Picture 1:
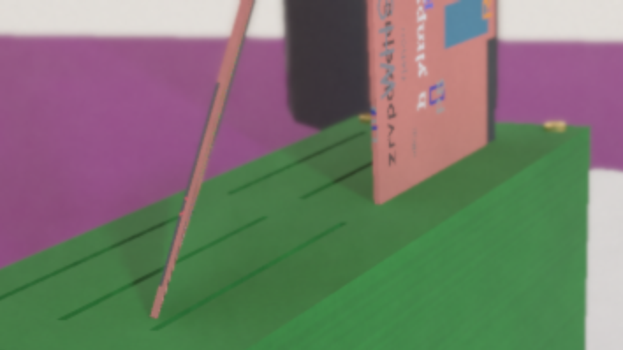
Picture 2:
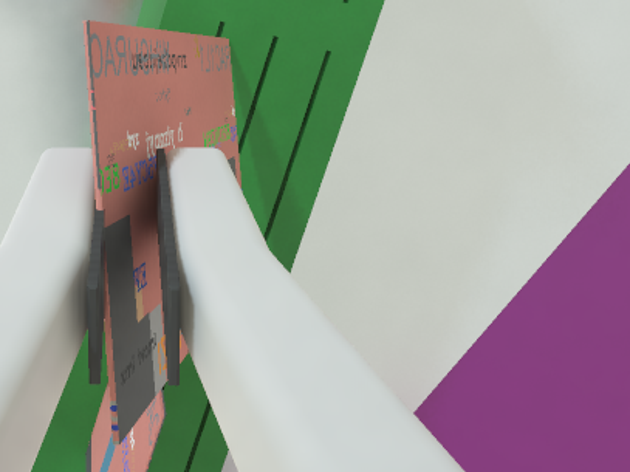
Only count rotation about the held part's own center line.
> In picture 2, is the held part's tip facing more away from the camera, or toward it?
away
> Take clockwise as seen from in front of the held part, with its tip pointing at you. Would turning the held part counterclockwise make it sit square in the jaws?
yes
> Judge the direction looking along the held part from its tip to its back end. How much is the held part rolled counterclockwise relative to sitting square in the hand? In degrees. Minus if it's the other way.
-4.3
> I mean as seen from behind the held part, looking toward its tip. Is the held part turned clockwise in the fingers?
no
